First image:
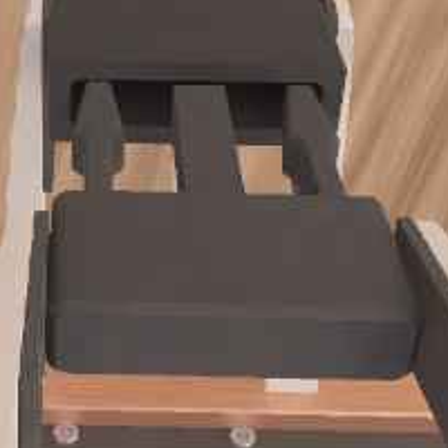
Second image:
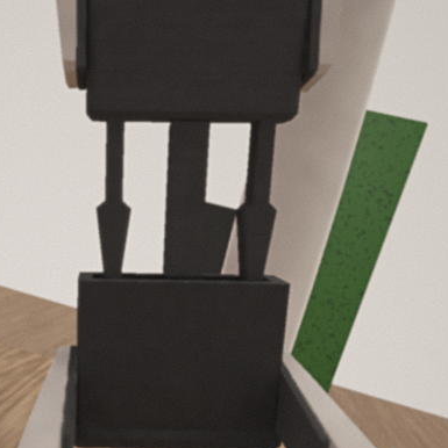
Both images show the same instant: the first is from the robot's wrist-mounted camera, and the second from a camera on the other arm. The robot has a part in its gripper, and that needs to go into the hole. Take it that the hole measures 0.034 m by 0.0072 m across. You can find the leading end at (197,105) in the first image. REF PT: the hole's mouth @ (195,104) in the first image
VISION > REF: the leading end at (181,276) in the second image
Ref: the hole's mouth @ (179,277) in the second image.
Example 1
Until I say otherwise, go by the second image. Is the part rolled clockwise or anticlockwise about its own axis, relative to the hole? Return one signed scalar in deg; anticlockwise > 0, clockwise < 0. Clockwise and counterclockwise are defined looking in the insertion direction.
0
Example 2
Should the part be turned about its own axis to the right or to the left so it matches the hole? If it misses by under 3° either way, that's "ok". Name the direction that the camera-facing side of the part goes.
ok
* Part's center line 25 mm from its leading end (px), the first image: (212,207)
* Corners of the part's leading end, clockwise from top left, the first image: (85,81), (312,85), (306,128), (84,124)
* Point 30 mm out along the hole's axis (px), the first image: (214,232)
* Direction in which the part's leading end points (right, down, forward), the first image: [0.03, -0.56, 0.83]
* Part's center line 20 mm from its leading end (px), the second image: (186,168)
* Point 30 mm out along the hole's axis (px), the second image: (189,111)
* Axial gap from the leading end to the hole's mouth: 0.2 mm
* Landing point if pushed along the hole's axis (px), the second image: (181,277)
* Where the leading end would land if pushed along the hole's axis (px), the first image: (196,104)
